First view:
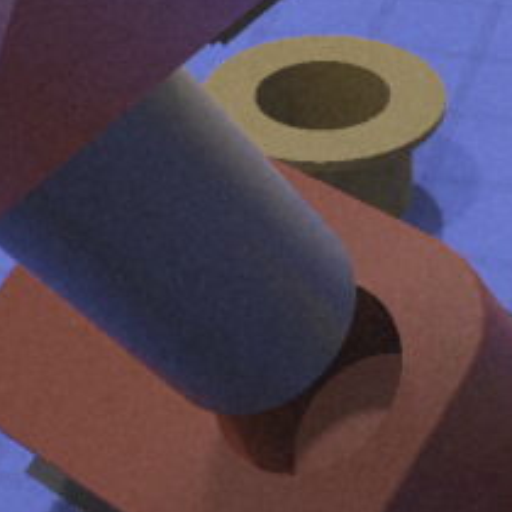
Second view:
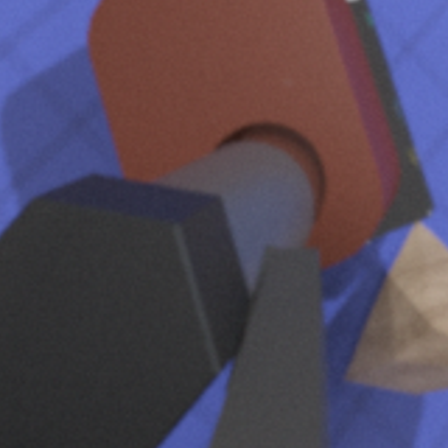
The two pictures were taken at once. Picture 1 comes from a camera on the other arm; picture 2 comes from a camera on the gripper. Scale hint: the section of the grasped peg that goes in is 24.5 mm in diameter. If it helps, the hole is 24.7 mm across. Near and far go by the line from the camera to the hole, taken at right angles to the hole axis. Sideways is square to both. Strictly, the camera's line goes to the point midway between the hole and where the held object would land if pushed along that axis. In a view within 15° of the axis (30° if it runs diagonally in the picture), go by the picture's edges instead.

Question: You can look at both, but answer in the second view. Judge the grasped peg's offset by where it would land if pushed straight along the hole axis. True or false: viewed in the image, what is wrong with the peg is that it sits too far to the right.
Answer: True
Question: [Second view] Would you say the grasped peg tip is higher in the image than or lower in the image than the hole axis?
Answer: Lower
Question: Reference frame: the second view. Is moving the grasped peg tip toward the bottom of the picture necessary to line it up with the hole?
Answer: No
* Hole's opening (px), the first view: [306, 373]
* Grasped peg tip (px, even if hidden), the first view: [262, 317]
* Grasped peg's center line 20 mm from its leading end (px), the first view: [182, 241]
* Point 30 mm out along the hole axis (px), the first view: [196, 269]
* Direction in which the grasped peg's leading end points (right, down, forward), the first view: [0.34, 0.55, 0.76]
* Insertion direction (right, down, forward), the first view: [0.34, 0.55, 0.76]
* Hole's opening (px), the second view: [262, 187]
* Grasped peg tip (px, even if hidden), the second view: [247, 210]
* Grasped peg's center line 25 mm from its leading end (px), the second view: [207, 241]
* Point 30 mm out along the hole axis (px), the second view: [220, 218]
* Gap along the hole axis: 16.9 mm
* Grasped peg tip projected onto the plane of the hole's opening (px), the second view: [269, 194]
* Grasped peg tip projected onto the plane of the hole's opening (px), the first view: [320, 373]
